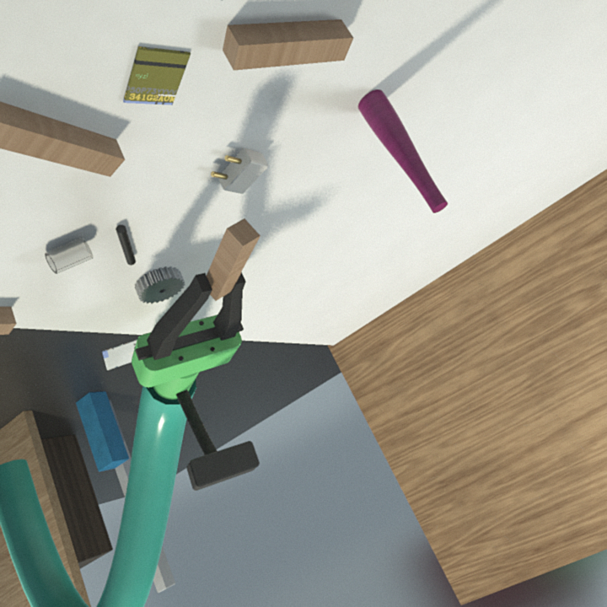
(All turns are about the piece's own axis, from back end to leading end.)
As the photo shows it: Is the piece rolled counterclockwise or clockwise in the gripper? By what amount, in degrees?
Counterclockwise, 18.6°

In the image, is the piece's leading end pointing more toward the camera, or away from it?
Toward

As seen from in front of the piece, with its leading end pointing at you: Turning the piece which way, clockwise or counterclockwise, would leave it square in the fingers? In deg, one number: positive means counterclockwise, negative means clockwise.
-18.6

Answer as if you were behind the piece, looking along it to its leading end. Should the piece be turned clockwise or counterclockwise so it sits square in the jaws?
Counterclockwise
